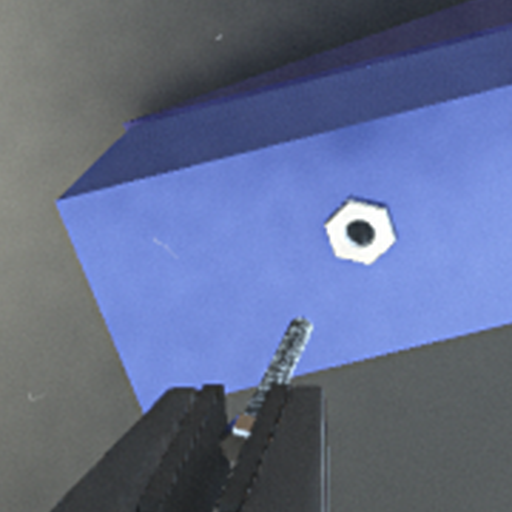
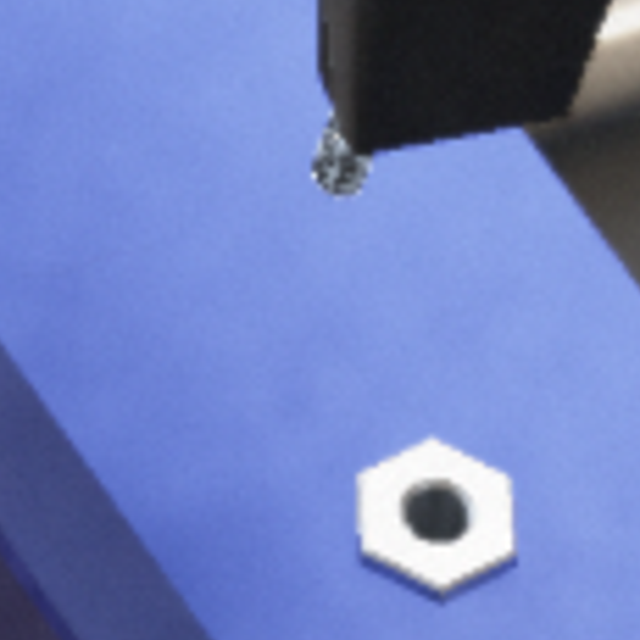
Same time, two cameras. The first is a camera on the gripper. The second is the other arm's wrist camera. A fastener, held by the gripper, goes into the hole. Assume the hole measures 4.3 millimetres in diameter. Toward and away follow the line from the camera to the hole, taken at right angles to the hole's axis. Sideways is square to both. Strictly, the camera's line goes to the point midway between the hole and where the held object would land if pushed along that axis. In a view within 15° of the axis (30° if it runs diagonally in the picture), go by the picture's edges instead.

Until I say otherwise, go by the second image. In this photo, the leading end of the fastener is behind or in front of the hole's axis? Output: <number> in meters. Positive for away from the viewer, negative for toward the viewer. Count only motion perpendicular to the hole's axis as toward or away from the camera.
-0.0029

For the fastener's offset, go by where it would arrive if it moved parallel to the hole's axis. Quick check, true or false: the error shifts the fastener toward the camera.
True

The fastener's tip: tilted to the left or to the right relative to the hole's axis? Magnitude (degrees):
Hard to tell from this view: somewhere between 15° left and 20° right. A closer look or another angle would help.

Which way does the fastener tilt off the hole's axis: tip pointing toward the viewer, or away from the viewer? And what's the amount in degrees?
Hard to tell from this view: somewhere between 21° toward and 20° away. A closer look or another angle would help.
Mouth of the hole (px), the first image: (359, 233)
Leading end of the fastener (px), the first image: (301, 325)
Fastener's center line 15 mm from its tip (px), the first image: (257, 415)
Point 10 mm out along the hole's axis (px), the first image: (348, 264)
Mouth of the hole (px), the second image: (437, 511)
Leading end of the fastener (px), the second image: (337, 175)
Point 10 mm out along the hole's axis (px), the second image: (446, 434)
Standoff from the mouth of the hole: 0.0398 m
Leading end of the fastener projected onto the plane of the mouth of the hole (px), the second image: (321, 534)
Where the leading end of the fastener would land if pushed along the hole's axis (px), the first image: (358, 188)

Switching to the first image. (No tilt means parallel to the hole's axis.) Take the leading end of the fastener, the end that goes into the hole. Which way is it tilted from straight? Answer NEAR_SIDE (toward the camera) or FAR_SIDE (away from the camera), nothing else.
NEAR_SIDE

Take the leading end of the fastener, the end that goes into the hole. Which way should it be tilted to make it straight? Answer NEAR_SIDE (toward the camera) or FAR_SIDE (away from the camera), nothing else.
FAR_SIDE

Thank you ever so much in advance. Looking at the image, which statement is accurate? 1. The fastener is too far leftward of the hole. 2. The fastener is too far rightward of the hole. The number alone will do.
1

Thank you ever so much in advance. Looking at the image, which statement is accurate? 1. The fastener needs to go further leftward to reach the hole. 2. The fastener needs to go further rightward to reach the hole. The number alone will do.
2
